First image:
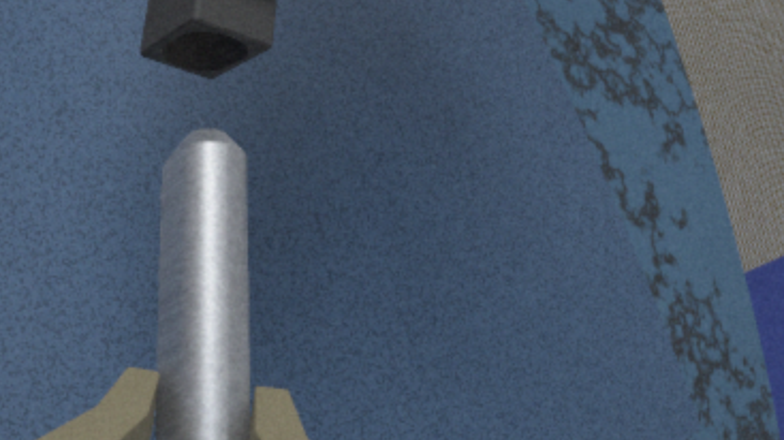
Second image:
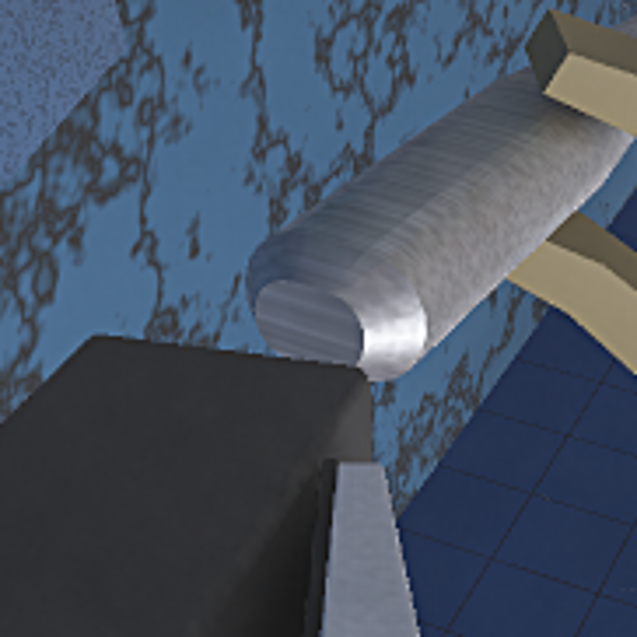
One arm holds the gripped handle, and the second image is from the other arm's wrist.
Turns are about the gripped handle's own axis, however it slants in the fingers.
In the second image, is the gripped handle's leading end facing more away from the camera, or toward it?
toward
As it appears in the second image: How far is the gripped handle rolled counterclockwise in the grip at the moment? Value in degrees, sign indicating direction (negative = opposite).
24.0
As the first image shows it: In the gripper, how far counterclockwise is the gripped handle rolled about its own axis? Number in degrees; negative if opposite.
-24.0
